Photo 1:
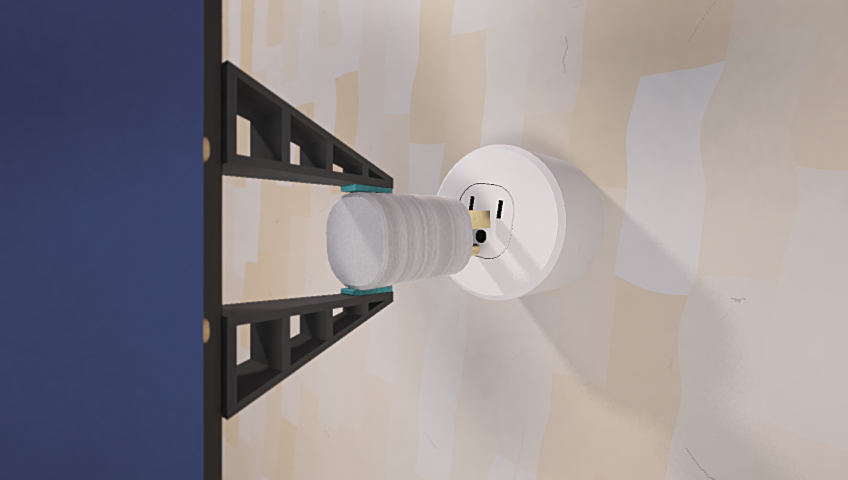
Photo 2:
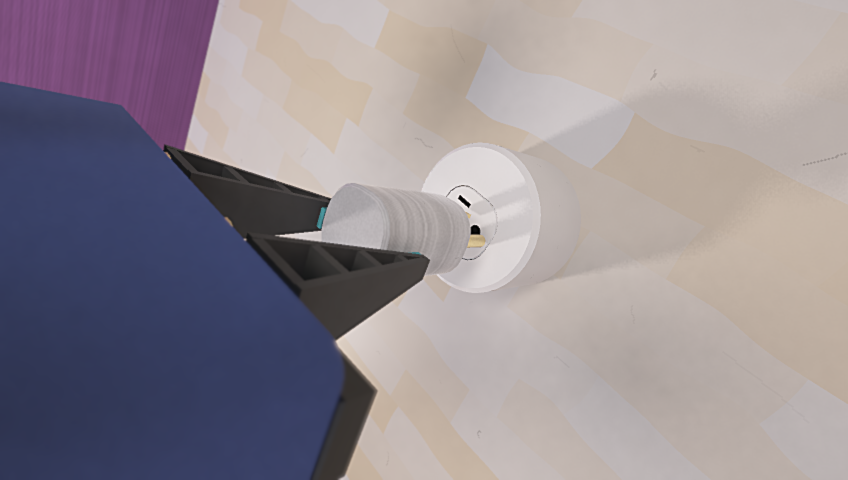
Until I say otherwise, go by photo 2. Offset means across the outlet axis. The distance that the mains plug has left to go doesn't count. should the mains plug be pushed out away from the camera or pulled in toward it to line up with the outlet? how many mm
pushed out away from the camera, 3.3 mm
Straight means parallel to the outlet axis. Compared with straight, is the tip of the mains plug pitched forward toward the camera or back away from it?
The tip is pitched back away from the camera.
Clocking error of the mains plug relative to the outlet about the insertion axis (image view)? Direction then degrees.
CCW 11 deg
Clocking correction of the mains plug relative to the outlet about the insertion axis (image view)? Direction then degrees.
CW 11 deg
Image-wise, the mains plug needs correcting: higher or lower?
Higher
